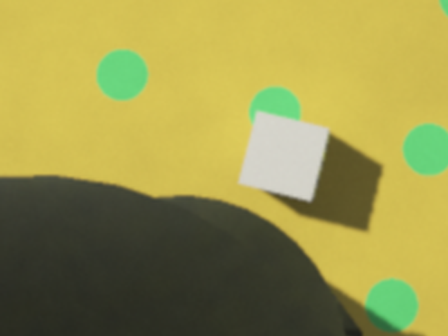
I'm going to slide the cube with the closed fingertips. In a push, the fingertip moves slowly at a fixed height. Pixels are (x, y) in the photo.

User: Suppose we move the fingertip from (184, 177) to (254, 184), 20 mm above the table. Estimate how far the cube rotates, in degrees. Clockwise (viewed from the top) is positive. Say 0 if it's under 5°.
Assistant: -23

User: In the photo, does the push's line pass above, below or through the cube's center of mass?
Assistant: Below it

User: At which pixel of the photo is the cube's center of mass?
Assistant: (286, 156)

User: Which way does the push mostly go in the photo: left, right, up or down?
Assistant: right
